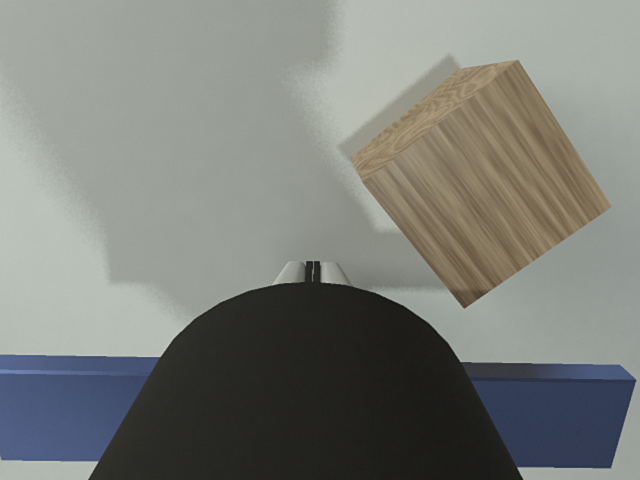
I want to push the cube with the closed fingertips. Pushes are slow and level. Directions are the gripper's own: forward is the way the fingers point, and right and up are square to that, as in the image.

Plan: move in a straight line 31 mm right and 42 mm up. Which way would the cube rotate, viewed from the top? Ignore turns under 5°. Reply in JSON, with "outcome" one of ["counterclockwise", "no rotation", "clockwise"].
{"outcome": "clockwise"}

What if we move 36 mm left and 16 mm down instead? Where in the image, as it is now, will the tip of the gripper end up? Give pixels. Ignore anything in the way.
(209, 322)

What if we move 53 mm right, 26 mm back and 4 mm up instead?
(496, 307)
